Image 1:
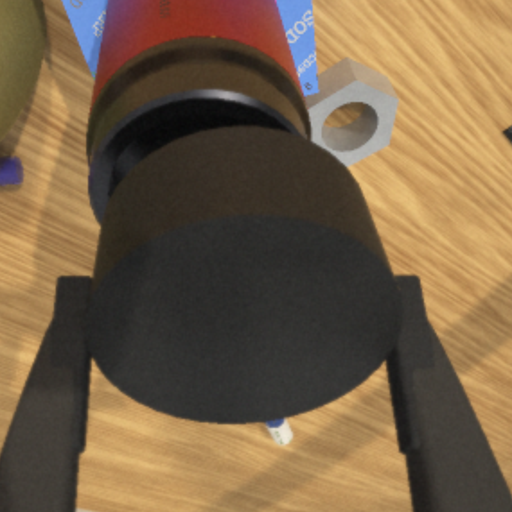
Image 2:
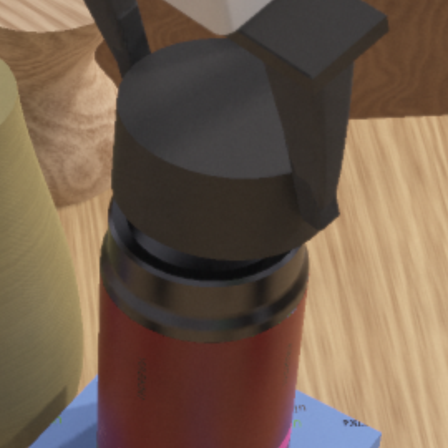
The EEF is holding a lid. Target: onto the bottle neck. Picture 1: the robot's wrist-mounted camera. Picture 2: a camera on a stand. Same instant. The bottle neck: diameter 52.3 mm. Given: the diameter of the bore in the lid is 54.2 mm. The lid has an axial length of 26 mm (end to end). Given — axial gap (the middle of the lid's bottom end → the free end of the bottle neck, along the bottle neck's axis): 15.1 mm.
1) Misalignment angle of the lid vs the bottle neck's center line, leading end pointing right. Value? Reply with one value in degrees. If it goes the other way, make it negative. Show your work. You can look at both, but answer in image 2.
Leading end at (222, 186)
20 mm back along its center line: (229, 125)
If it were straight, that would be at (226, 128)
The difference has a component of 2.7 px right
At about 4.04 px/mm, that's 2.7 / 4.04 = 0.7 mm
Its tail end leans asin(0.7 / 20) = 2° that way, so its leading end points left
Answer: -2

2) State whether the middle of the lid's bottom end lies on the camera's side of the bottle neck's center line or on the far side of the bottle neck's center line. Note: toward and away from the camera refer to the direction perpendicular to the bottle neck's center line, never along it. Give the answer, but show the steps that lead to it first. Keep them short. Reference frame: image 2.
Image 2: leading end at (222, 186), bottle neck at (207, 213)
Image 1: leading end at (232, 248), bottle neck at (201, 199)
Let g be the gap along the axis, d the offset away from image 2's camera, and s the offset to the right in image 2
s ≈ 3.5 mm
In image 2 it looks 7.1 mm out along the axis: 0.72 g + 0.69 d = 7.1
In image 1 it looks 11.0 mm out along the axis: 0.63 g - 0.6 d - 0.5 s = 11.0
Solving: g = 15.1 mm, d = -5.4 mm
Answer: camera's side

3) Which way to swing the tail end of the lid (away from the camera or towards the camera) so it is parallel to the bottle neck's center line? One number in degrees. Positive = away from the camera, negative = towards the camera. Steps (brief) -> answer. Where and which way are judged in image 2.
If it were straight, the lid would be seen about 47° from end-on
It's seen about 51° from end-on
Its tail end leans 51 - 47 = 4° away from the camera, so its leading end points towards the camera
Answer: -4

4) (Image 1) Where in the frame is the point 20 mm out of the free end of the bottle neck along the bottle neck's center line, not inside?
(204, 260)

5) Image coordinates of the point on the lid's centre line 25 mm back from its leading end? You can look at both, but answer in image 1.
(240, 335)

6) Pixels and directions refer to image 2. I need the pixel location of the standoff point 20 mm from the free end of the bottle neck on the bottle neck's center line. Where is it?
(210, 157)

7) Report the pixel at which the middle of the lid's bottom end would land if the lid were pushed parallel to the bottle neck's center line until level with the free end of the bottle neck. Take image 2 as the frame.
(219, 228)

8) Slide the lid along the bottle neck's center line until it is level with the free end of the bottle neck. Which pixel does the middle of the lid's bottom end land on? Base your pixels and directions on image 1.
(227, 204)

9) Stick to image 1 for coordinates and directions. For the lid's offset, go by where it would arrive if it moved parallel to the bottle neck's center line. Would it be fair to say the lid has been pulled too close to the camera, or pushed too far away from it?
pushed

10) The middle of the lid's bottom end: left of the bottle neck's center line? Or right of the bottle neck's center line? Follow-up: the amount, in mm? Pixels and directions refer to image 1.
right, 6.1 mm
